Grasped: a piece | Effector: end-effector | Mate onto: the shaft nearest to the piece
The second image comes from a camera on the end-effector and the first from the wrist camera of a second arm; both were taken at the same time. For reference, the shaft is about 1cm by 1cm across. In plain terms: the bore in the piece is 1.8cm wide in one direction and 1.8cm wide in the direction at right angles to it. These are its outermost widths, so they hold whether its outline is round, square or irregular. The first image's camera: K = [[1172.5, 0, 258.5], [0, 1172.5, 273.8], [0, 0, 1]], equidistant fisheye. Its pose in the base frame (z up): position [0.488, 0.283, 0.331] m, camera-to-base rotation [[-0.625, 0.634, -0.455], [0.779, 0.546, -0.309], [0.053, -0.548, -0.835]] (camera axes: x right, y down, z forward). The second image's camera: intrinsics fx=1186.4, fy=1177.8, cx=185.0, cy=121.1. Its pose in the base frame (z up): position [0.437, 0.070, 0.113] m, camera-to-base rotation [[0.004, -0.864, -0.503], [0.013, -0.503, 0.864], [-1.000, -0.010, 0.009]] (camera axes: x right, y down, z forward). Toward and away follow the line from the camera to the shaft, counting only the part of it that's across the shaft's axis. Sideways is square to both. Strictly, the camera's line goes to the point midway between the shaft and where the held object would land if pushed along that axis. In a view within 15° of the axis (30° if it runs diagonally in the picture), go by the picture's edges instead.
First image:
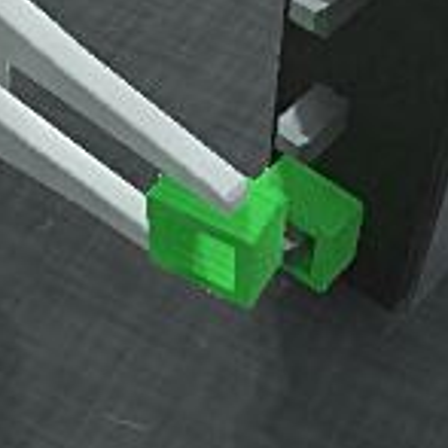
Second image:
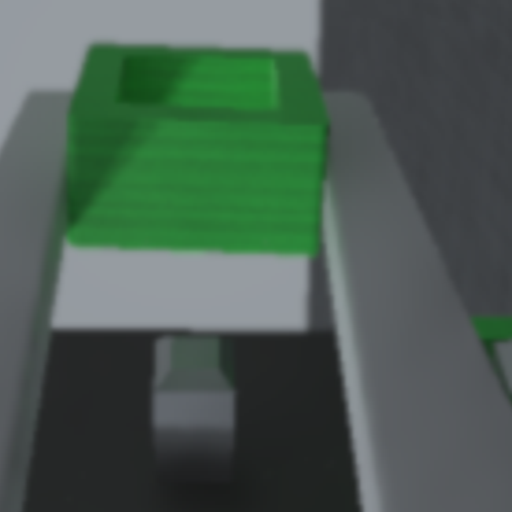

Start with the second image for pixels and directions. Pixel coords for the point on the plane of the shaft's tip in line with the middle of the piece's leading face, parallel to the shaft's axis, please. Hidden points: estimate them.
(192, 346)

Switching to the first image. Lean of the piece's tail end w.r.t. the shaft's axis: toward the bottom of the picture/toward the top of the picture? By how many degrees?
Down, 10°

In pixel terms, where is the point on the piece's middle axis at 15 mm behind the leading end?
(199, 253)

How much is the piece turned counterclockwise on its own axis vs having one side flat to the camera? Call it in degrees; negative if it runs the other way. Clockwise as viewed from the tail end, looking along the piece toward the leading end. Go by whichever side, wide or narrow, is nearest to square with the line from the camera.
18

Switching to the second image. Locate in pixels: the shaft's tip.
(194, 352)

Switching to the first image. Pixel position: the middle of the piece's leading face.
(232, 205)

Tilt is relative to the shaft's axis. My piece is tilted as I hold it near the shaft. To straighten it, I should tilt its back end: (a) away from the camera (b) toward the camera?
a

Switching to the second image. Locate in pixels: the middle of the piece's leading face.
(193, 201)

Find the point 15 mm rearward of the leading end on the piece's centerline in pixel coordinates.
(198, 81)

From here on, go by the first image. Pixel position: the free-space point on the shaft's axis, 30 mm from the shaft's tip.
(207, 224)

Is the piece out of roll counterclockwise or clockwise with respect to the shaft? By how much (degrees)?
0°

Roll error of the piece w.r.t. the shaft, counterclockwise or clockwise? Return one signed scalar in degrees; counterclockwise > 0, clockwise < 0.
0

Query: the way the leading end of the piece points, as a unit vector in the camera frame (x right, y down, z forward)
[0.48, -0.73, 0.48]

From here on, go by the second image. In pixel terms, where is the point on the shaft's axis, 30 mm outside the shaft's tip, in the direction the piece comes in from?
(196, 152)

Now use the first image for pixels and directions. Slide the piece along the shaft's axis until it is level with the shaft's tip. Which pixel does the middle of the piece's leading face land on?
(292, 149)

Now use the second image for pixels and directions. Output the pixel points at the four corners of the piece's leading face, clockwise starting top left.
(88, 154), (300, 162), (320, 257), (66, 248)

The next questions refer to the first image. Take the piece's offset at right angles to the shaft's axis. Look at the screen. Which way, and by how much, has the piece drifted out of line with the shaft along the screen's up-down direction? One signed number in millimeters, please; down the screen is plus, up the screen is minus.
+1 mm

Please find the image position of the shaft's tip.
(287, 147)

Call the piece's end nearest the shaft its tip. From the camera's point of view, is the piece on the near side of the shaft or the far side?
The near side.

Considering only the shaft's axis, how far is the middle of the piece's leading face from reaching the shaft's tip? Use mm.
22 mm
